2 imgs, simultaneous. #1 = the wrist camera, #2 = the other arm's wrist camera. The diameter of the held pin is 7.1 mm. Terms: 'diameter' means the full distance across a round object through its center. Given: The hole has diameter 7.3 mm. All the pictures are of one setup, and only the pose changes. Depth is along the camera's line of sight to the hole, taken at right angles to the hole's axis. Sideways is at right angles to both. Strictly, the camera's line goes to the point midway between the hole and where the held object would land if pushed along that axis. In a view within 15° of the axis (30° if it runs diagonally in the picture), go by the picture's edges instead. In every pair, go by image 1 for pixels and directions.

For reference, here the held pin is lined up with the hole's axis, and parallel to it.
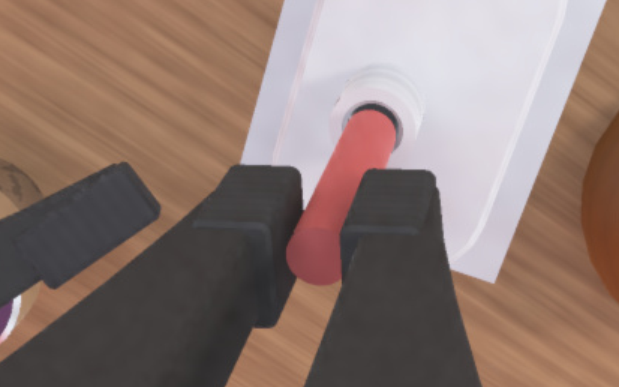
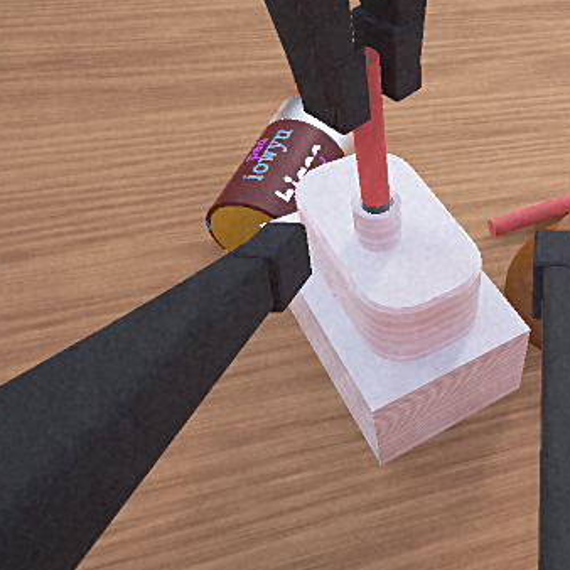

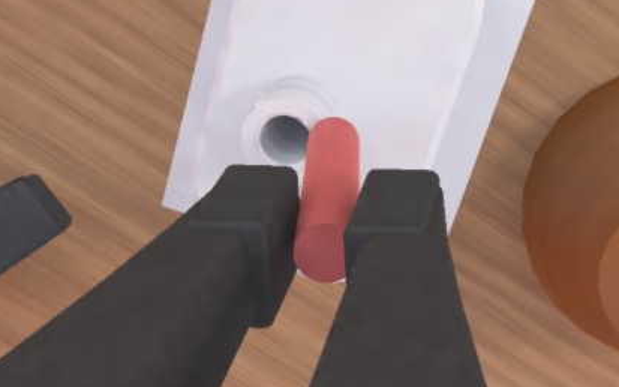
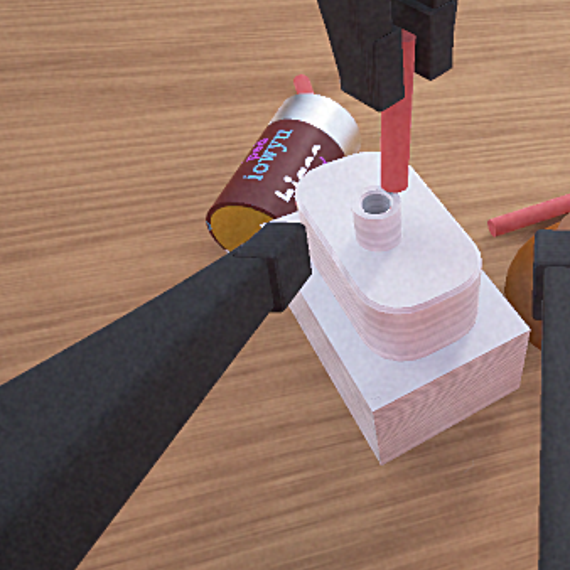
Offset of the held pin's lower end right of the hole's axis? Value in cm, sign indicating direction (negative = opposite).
+0.6
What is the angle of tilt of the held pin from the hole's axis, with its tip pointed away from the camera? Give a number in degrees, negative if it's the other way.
+6
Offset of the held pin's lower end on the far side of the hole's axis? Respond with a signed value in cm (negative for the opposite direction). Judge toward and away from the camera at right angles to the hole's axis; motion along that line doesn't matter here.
-0.4
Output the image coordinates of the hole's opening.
(284, 141)
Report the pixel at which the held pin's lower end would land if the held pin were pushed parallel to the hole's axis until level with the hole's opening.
(334, 139)
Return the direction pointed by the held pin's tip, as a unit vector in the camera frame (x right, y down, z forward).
[-0.13, -0.41, 0.90]
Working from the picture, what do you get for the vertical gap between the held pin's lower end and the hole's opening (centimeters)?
0.1
